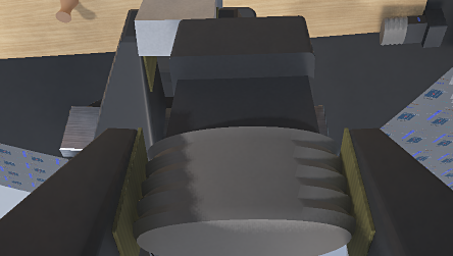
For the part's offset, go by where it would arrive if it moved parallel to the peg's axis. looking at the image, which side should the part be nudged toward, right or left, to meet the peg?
left
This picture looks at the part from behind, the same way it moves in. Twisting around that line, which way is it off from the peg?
Counterclockwise.
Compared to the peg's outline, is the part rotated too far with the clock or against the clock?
against
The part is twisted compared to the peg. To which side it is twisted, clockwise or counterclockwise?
Counterclockwise
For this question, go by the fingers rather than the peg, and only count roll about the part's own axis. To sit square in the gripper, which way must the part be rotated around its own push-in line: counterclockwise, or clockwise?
It must be rotated clockwise, by 2.3 degrees.
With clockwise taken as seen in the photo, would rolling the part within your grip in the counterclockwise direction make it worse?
Yes
